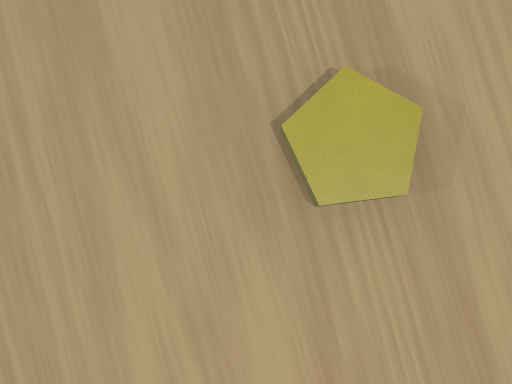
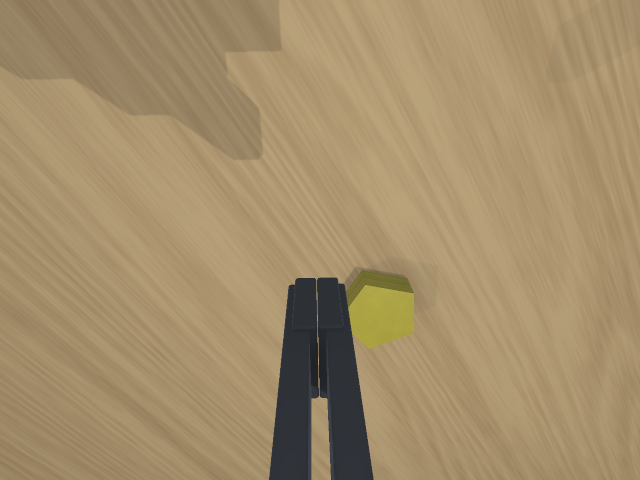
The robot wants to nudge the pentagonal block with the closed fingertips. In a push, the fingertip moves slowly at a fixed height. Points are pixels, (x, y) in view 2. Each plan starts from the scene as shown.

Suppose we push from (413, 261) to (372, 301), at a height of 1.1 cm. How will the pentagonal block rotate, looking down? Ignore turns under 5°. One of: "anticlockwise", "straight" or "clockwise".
anticlockwise

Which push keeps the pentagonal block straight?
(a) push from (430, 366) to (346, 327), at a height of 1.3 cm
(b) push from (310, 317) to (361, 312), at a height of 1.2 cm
(b)

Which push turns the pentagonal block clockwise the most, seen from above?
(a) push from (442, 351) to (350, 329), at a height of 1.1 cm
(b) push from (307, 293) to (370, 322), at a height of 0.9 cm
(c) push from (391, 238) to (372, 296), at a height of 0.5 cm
(a)

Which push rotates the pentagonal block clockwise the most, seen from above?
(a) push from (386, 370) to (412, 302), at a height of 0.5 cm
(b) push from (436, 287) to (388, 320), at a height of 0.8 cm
(b)
